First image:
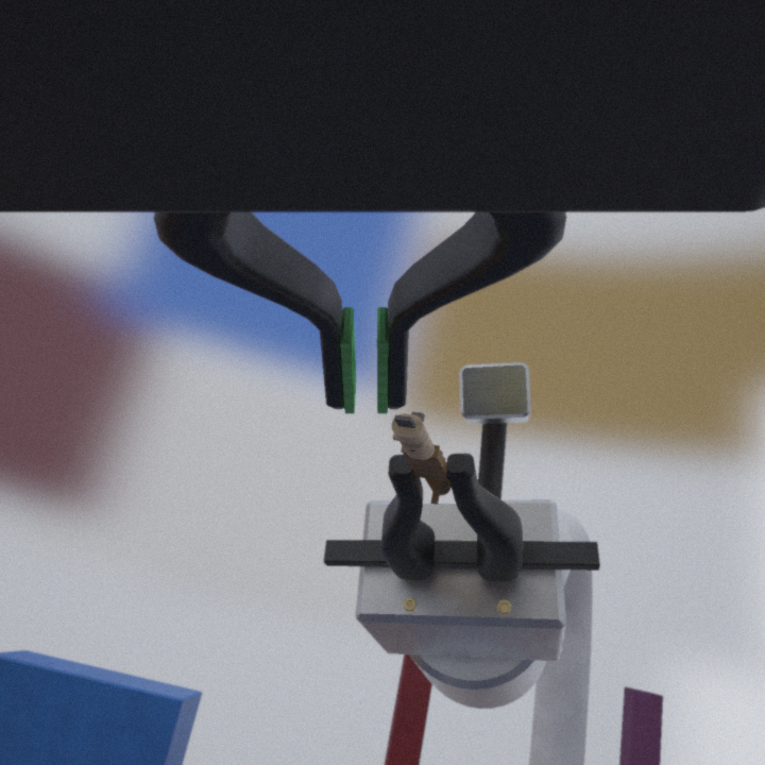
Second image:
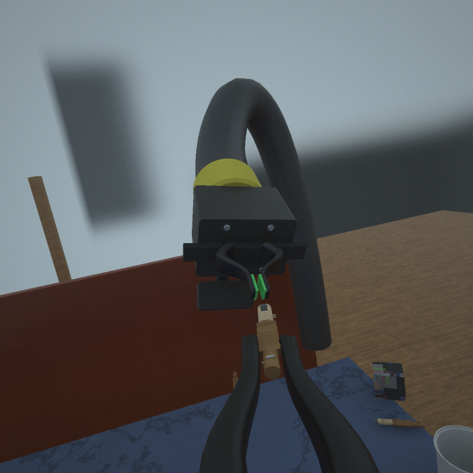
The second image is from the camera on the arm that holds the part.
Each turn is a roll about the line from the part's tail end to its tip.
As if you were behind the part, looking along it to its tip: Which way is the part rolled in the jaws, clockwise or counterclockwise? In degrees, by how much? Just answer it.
Counterclockwise, 10 degrees
